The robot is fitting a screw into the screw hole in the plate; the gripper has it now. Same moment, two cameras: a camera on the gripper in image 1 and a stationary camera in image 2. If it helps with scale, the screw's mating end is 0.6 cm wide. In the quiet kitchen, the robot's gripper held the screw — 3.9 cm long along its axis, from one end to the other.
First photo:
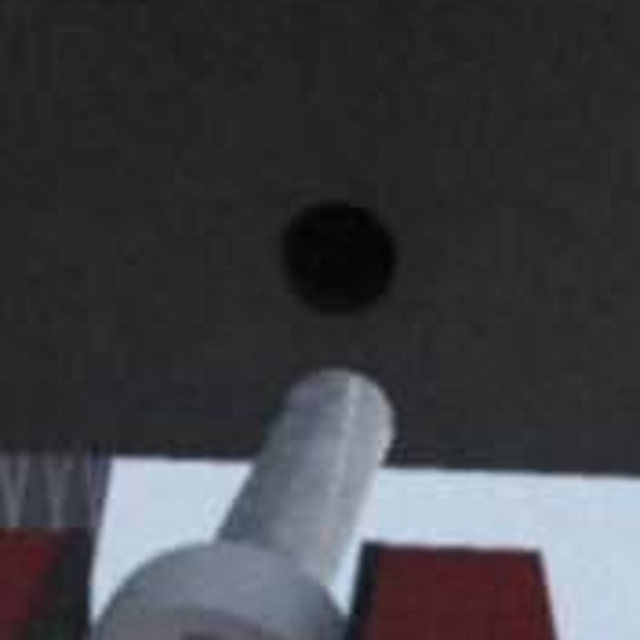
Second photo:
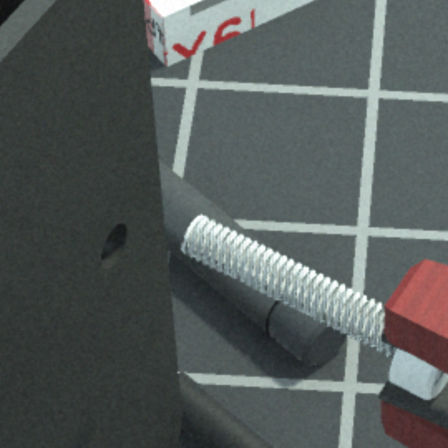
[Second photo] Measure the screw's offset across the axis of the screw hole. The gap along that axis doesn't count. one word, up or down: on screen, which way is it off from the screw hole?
up

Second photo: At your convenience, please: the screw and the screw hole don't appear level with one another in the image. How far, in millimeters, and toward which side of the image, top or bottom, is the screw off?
Toward the top, 5 mm

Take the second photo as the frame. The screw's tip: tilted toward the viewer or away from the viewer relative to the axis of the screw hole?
Toward

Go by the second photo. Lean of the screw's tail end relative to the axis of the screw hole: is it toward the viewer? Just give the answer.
No

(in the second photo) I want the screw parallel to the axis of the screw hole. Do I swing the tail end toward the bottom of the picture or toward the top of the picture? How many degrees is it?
4° up

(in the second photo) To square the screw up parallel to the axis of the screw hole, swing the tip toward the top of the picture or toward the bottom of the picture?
Down

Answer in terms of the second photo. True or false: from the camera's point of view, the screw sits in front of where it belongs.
False

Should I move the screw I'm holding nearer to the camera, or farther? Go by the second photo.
I should move it nearer.
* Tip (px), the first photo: (337, 421)
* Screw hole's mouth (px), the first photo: (337, 259)
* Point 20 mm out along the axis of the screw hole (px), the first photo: (306, 385)
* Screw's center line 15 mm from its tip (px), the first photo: (294, 517)
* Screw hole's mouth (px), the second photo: (114, 246)
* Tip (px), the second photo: (192, 234)
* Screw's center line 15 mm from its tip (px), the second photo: (288, 282)
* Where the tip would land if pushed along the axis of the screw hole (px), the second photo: (137, 211)
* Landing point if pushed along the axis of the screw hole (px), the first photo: (349, 366)
